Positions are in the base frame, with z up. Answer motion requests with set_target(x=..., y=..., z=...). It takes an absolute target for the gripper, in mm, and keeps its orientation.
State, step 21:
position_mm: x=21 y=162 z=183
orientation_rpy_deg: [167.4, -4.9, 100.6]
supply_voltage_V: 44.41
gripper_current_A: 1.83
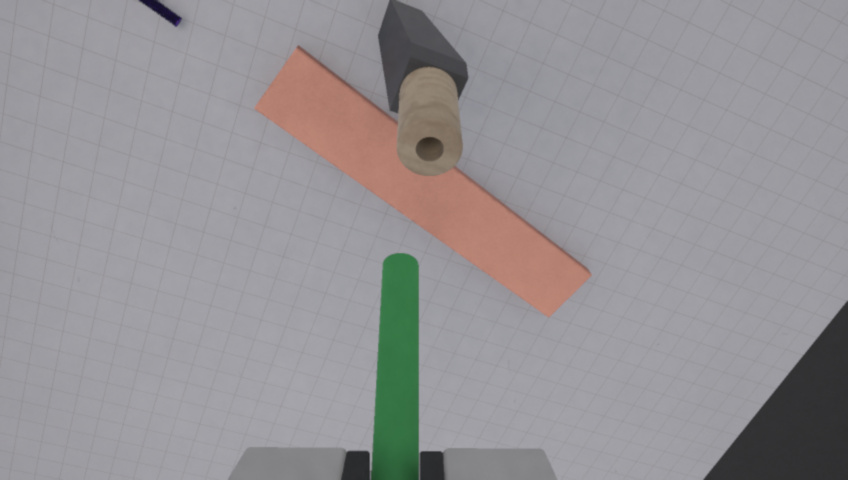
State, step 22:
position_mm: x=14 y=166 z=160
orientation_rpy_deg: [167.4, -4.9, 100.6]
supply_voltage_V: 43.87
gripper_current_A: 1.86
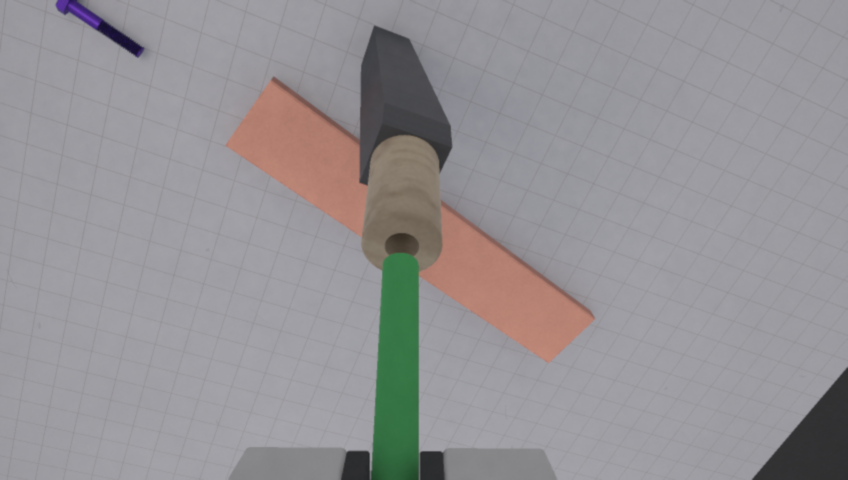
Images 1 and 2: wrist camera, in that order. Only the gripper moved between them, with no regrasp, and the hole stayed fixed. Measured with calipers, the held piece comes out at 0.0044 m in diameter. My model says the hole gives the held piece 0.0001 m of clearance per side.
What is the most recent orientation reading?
[167.4, -4.9, 100.6]

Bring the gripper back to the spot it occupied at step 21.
set_target(x=21, y=162, z=183)

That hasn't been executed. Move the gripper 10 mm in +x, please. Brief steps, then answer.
Now at x=14 y=166 z=160
Move by x=10 y=0 z=0
x: 14 + 10 = 24
y: 166 + 0 = 166
z: 160 + 0 = 160
Final answer: set_target(x=24, y=166, z=160)
